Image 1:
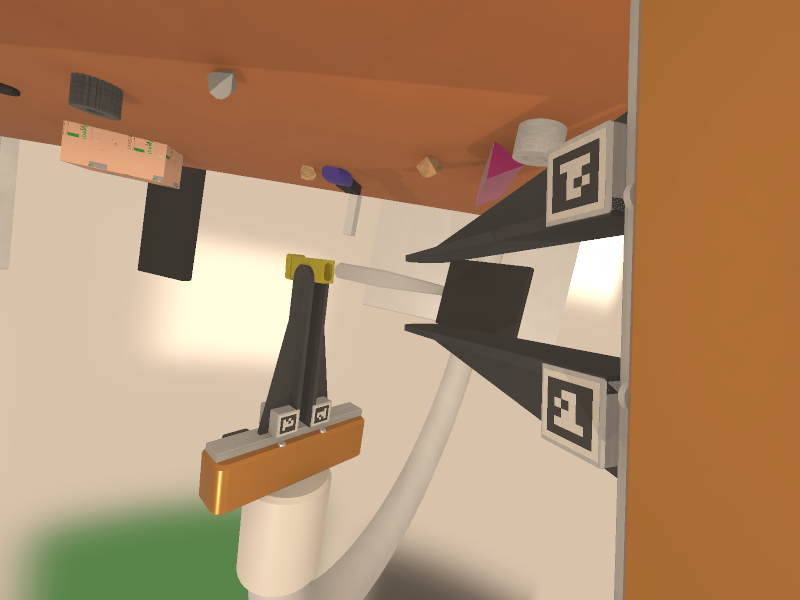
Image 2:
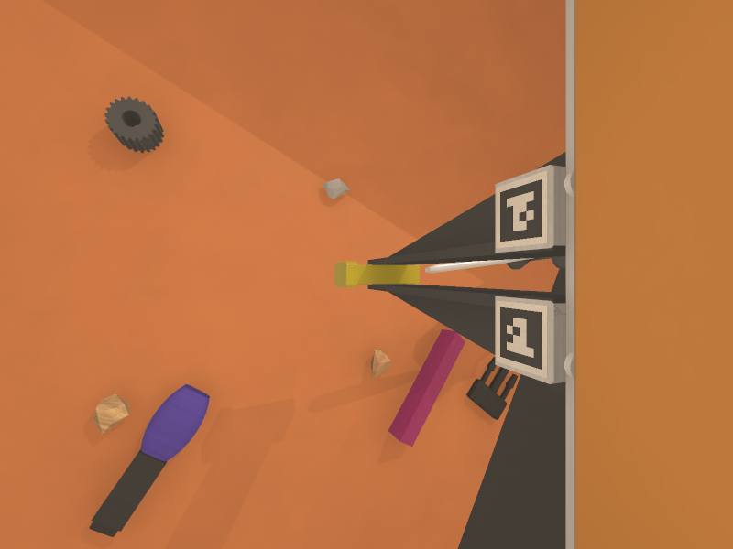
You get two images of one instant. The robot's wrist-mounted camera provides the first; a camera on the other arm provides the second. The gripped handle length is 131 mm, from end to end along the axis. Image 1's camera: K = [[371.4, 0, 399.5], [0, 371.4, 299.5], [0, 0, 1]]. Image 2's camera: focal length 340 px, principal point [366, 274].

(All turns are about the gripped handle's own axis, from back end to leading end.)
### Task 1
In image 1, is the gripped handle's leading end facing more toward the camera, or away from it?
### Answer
away
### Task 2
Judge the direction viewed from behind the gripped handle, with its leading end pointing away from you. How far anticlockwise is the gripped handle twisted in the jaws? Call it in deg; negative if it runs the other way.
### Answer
-10
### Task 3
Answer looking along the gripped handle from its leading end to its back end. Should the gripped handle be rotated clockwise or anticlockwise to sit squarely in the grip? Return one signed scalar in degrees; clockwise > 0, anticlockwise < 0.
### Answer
10
